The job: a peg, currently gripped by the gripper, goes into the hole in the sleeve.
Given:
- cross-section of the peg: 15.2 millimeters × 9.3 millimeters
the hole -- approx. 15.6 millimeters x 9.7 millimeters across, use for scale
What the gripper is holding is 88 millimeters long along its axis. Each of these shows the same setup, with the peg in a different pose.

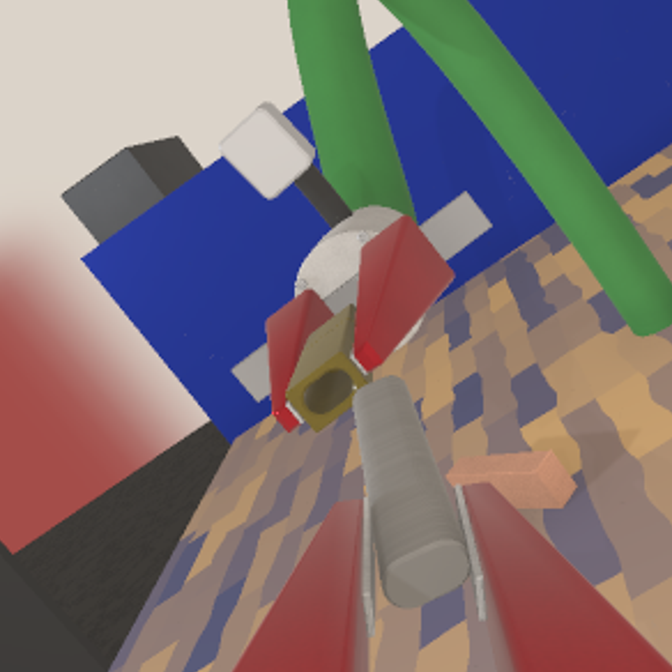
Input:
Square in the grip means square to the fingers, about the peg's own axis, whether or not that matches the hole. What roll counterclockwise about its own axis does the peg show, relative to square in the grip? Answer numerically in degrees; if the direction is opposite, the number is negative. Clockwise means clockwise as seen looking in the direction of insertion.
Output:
16
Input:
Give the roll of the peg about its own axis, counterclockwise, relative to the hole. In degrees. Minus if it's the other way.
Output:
-16
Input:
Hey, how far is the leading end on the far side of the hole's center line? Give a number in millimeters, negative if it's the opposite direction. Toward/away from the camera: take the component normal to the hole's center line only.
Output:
-7.0

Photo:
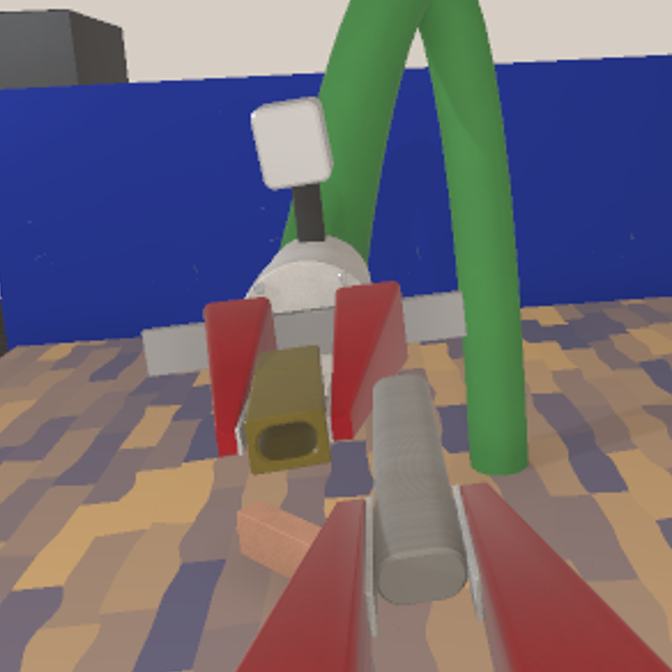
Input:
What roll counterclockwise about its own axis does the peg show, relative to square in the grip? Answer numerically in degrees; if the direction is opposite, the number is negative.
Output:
0
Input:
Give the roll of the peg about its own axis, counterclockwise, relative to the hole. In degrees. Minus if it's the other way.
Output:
0
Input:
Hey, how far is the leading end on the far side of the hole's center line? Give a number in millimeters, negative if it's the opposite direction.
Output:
-8.5

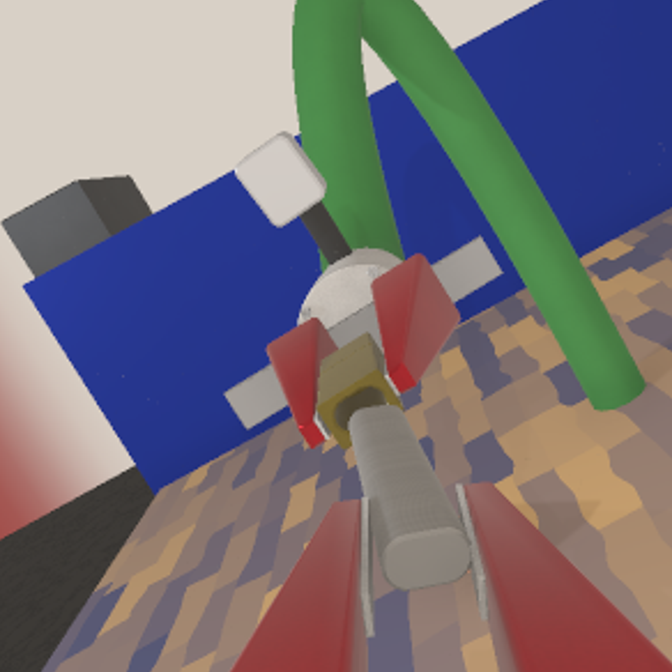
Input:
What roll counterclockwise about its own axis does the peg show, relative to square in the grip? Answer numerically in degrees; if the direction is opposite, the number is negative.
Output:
0
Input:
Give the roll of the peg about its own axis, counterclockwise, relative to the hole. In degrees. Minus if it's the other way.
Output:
-25
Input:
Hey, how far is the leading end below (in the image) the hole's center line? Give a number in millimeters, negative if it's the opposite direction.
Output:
-0.6

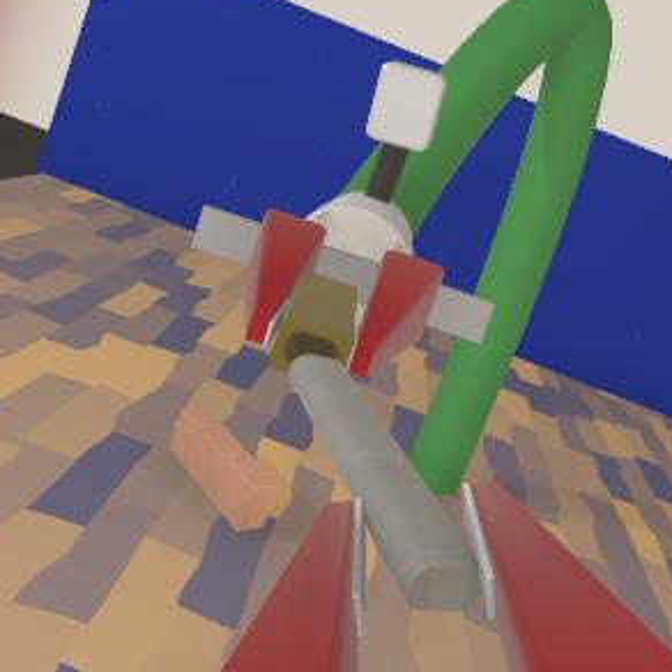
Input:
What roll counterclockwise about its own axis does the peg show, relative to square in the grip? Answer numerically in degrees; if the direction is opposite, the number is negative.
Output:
-27
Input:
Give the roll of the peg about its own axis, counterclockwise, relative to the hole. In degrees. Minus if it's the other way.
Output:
0
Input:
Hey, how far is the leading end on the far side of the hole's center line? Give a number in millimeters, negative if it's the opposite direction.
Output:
-1.0

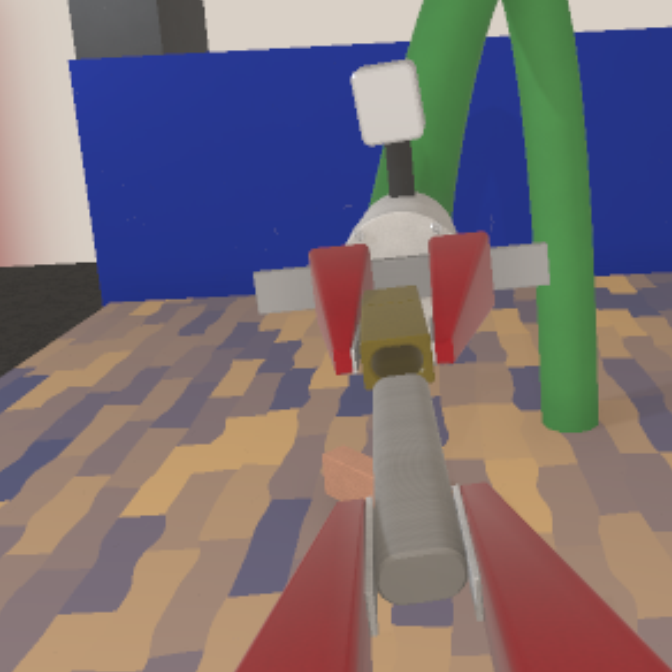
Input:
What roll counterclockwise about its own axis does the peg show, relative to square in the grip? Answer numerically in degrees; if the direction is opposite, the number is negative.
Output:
0
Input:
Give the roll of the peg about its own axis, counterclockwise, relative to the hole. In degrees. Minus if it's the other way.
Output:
0
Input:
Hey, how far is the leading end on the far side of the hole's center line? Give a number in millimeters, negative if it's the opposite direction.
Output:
0.0

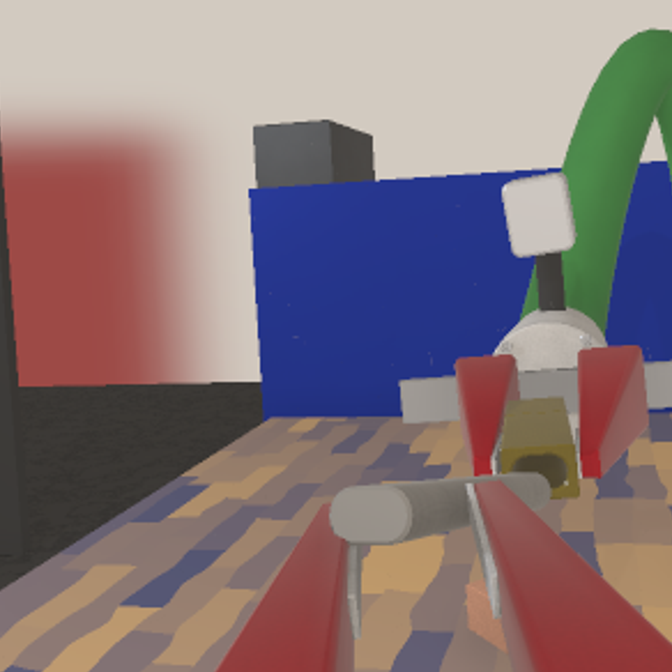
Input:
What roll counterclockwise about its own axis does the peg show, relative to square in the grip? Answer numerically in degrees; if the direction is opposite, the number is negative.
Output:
-6
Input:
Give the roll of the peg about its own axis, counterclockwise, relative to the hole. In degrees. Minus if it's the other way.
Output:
0
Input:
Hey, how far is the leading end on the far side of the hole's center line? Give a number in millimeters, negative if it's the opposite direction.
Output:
0.1
